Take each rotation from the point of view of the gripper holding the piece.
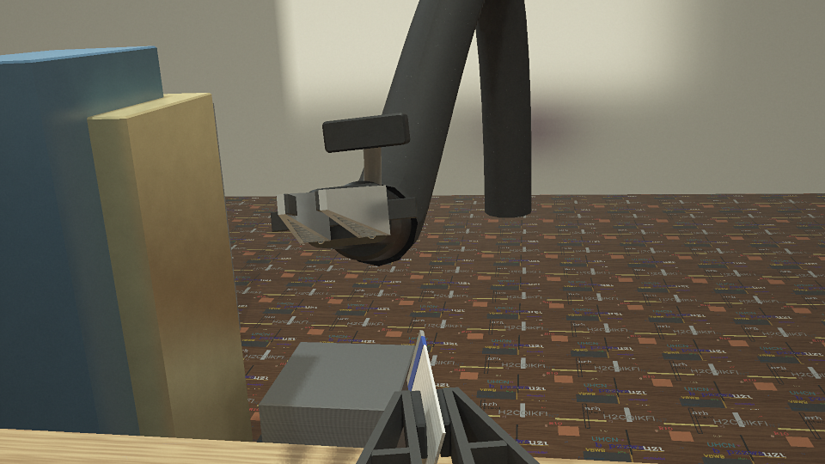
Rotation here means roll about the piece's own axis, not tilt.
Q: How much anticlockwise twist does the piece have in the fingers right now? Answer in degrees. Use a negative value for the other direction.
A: -16

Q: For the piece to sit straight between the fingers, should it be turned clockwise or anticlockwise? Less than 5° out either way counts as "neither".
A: anticlockwise
